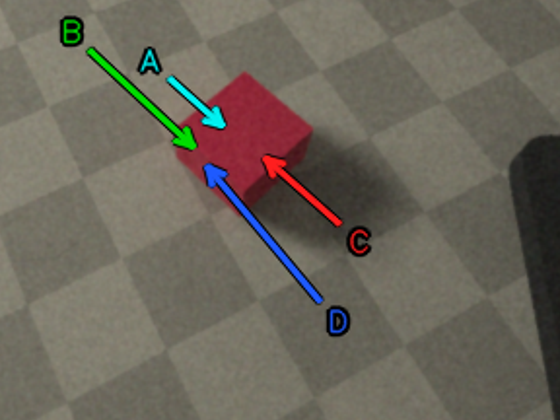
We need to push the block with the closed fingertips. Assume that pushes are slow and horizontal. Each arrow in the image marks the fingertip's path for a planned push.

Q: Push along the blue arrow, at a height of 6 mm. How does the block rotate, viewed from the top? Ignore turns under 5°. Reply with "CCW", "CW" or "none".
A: CW
